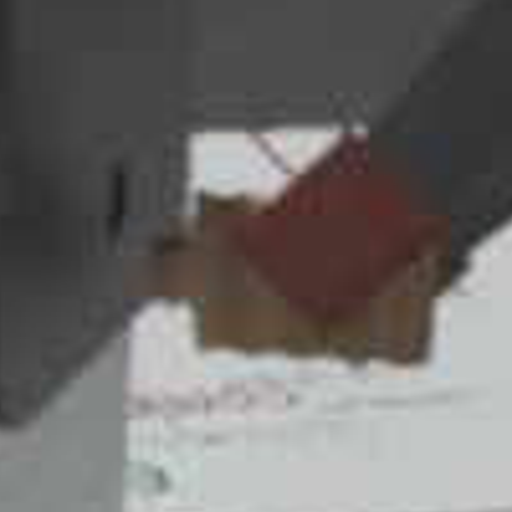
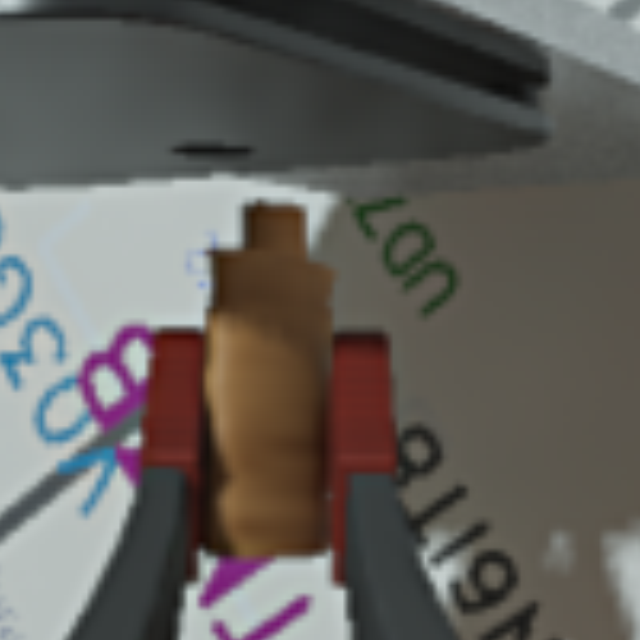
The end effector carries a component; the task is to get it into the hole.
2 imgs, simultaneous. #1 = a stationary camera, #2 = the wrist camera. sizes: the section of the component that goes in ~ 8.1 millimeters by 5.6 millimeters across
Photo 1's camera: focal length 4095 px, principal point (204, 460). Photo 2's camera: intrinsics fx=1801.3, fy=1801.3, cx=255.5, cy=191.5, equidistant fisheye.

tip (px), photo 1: (155, 268)
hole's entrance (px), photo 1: (117, 200)
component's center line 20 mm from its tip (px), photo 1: (325, 280)
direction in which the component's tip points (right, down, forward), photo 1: [-0.96, -0.08, 0.27]
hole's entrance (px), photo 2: (212, 151)
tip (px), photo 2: (274, 206)
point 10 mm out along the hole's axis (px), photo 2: (213, 263)
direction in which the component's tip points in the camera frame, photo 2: [0.02, -0.98, 0.18]
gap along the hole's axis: 4 mm
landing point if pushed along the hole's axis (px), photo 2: (273, 158)
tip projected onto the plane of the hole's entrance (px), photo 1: (118, 263)
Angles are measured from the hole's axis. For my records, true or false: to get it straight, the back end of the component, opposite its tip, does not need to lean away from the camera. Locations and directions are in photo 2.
False
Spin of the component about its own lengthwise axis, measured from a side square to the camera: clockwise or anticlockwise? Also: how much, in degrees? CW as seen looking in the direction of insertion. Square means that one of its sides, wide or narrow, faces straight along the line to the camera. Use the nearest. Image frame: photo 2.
Hard to tell from this view: somewhere between 21.0° anticlockwise and 55.0° anticlockwise. I'd look again from closer, or from another side.
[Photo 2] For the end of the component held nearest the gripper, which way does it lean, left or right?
left
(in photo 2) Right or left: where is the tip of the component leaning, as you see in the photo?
right
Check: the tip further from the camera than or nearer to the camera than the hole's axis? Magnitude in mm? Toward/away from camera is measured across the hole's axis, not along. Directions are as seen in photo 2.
further, 6 mm
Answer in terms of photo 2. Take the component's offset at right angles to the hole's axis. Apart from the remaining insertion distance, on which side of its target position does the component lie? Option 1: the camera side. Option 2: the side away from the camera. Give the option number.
2
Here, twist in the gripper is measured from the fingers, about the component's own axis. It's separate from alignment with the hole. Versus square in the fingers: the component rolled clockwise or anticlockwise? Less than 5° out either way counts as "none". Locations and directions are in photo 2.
anticlockwise
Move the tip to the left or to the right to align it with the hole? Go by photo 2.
left
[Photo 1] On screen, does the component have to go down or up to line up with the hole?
Up
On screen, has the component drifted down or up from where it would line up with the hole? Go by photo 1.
Down
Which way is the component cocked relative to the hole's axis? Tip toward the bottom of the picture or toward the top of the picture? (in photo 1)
down
